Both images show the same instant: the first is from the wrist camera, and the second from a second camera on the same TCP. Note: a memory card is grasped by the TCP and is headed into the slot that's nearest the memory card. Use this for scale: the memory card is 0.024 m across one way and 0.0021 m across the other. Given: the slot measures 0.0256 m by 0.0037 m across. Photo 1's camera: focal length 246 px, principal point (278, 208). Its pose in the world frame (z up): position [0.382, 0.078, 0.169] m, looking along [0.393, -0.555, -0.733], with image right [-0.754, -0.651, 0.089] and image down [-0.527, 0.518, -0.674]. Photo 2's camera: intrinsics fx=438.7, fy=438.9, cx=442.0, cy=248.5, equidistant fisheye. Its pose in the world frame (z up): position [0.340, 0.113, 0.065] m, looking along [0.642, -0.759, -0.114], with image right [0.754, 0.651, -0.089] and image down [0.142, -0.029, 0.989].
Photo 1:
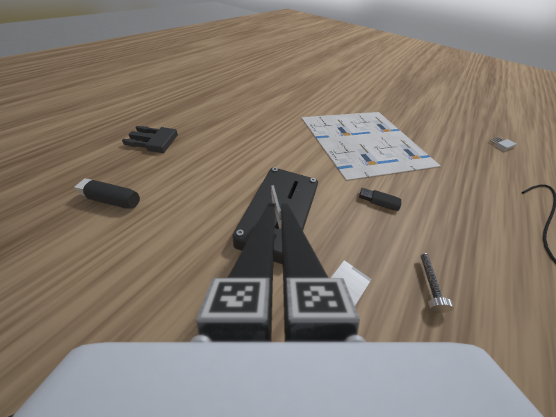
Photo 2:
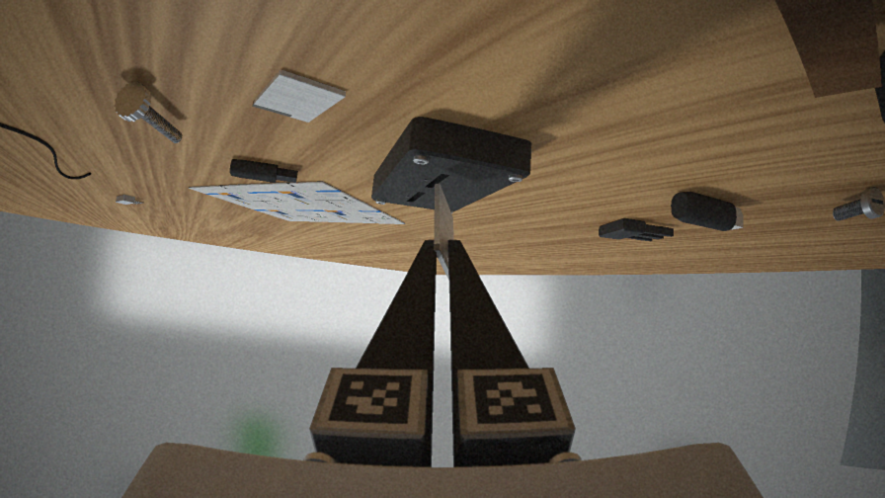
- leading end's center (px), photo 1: (276, 213)
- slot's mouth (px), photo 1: (281, 217)
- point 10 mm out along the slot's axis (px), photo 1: (282, 209)
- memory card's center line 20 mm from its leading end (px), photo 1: (276, 206)
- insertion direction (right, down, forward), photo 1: [-0.09, 0.67, 0.73]
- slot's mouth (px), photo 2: (436, 181)
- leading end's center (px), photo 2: (444, 201)
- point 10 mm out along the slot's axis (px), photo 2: (434, 203)
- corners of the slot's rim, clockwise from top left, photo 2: (424, 186), (441, 173), (449, 175), (432, 188)
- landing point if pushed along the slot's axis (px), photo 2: (446, 178)
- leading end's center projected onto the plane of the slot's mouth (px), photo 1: (275, 222)
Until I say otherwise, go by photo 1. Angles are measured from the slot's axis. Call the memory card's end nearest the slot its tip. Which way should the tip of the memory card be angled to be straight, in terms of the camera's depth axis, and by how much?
Toward the camera, 27°
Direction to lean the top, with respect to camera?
Away from the camera.
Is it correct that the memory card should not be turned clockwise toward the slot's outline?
No
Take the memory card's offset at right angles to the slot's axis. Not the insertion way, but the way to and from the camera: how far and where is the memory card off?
6.0 mm too close to the camera
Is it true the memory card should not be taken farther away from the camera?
No
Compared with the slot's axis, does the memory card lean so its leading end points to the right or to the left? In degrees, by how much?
2° right
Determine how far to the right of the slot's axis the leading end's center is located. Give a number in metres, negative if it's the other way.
-0.0038
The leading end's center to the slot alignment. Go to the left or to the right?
right
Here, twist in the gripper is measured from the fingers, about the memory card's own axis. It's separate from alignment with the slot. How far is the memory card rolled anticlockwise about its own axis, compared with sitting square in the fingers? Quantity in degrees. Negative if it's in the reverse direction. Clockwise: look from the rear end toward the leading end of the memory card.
14
